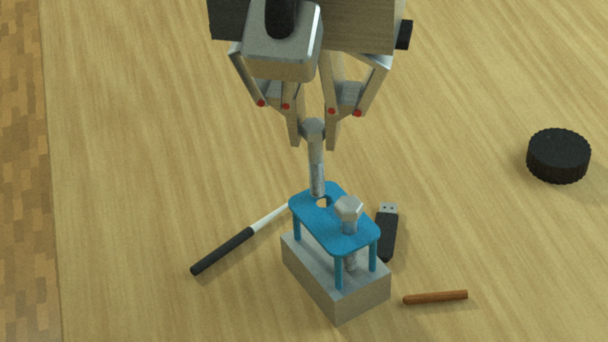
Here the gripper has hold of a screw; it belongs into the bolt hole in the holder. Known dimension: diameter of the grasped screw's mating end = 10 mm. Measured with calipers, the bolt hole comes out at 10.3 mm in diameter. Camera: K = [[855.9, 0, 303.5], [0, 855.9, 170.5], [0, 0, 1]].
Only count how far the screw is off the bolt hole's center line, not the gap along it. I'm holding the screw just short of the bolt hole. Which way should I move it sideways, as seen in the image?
Right.
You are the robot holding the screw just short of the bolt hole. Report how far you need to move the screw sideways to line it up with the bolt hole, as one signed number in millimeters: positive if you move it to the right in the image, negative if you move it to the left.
+4 mm
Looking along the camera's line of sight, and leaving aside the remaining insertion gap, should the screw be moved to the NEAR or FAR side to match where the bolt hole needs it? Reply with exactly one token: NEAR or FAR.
NEAR
